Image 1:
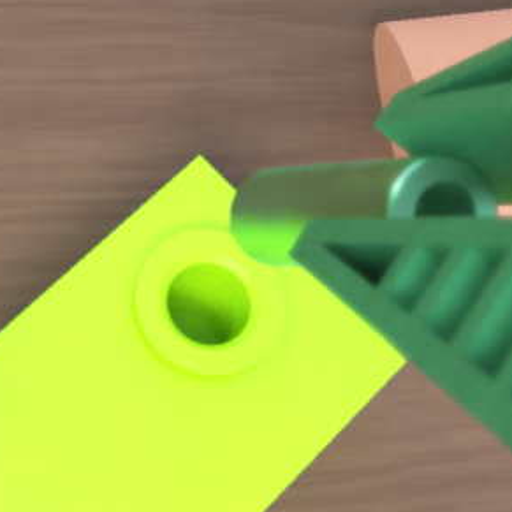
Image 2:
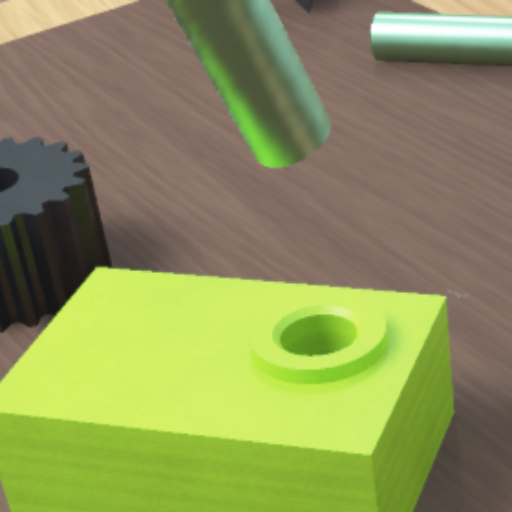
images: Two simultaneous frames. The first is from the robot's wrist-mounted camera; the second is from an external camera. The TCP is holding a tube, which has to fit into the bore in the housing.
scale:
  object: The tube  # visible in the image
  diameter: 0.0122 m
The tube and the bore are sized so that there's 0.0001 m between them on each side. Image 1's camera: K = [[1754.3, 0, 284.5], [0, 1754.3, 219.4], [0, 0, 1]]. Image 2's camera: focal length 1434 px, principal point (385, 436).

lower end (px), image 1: (275, 216)
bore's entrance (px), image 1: (211, 301)
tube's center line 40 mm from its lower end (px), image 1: (410, 216)
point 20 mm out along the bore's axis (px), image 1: (248, 253)
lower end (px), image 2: (291, 136)
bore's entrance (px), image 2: (317, 330)
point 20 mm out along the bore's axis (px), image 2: (302, 218)
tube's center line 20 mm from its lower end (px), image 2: (232, 28)
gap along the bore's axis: 33.4 mm
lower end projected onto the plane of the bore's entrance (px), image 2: (318, 329)
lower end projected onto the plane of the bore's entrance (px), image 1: (210, 300)
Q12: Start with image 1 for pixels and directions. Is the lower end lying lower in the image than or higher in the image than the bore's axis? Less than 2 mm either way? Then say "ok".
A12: ok
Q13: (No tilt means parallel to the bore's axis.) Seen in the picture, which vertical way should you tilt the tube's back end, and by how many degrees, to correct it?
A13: Up, 20.2°
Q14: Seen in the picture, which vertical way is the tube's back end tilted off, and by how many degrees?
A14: Down, 20.2°
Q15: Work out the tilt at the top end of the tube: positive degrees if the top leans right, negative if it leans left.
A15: +5.4°
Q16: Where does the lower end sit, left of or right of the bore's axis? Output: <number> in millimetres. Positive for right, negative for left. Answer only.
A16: -0.1
